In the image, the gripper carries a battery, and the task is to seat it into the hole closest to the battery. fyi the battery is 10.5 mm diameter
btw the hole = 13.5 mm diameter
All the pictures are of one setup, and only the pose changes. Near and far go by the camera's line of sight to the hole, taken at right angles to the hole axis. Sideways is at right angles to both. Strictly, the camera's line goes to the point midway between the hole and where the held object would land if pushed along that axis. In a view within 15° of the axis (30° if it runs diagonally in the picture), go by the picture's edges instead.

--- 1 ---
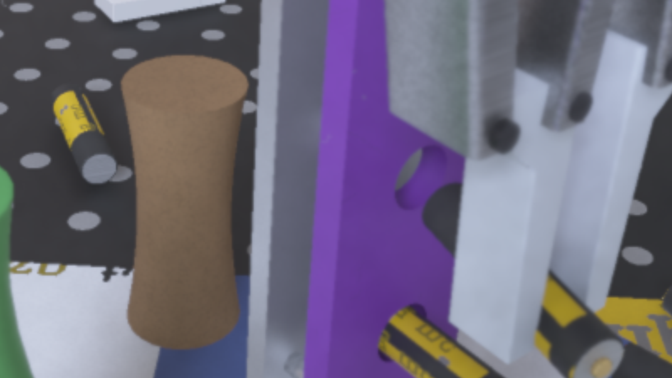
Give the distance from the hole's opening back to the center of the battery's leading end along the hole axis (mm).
6.7

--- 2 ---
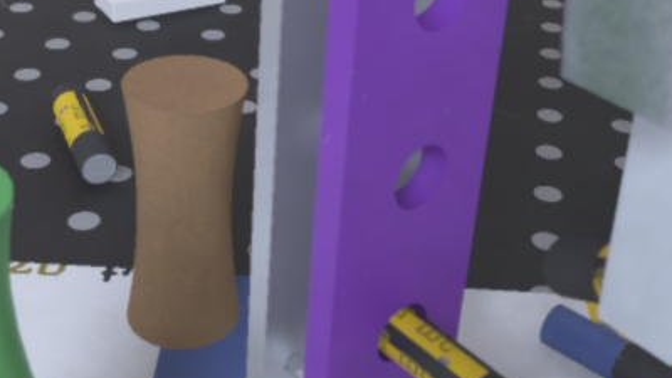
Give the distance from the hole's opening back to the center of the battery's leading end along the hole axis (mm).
31.9

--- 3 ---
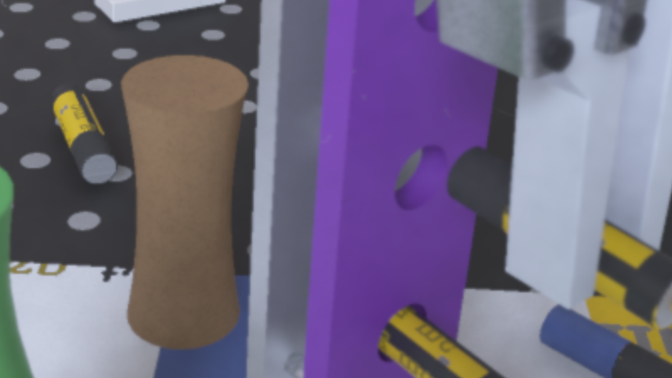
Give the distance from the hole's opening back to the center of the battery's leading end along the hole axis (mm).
10.6

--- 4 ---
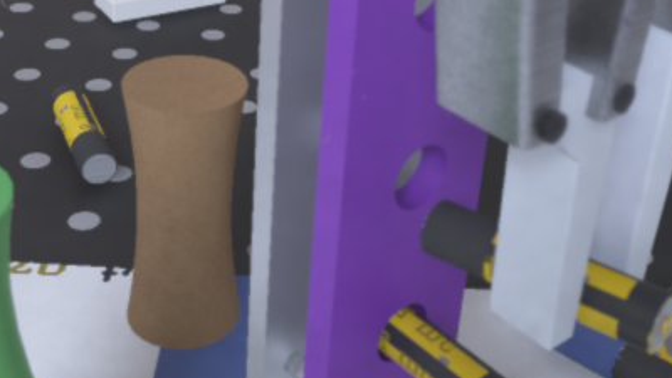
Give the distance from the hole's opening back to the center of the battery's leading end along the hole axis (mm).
7.9

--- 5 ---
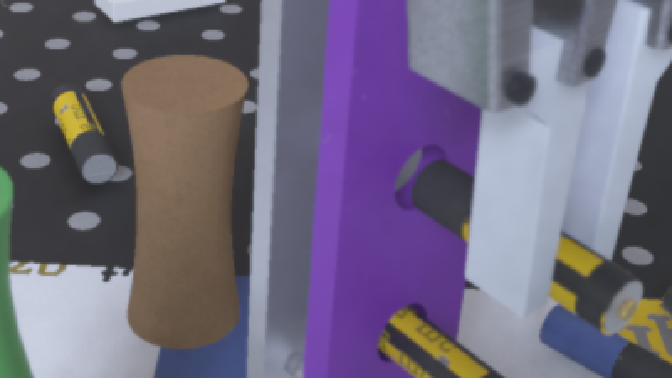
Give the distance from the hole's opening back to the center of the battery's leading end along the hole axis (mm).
2.3

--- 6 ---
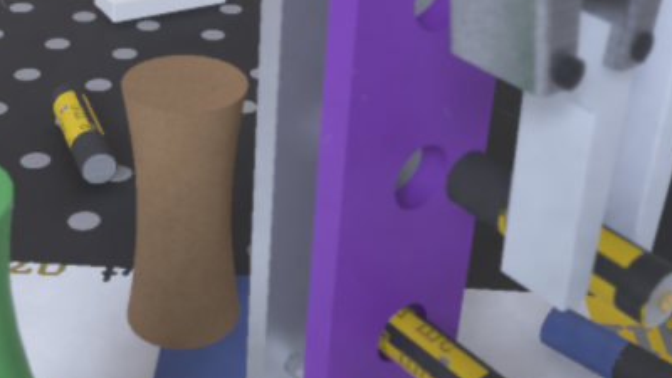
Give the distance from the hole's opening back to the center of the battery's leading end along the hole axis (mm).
8.3

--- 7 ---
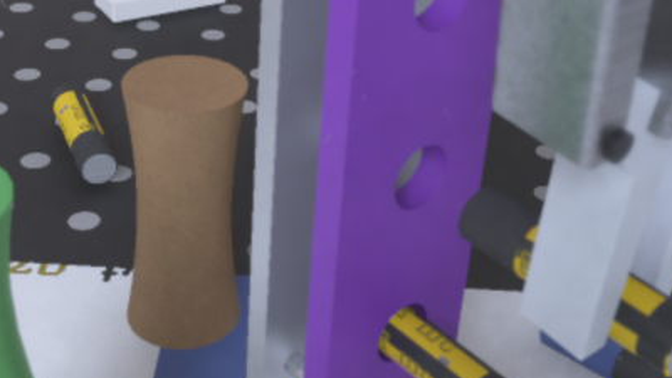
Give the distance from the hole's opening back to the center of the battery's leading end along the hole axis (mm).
14.1

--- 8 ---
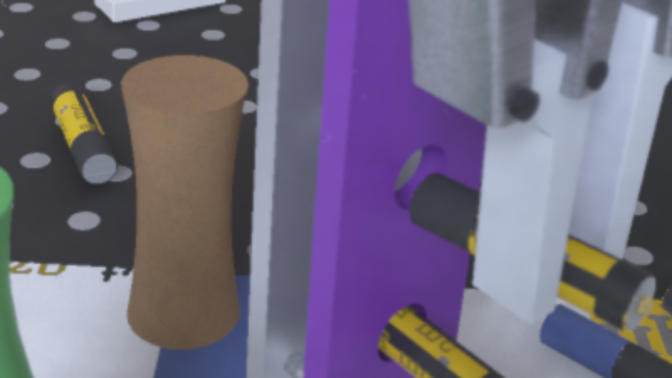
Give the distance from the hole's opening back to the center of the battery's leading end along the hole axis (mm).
2.9
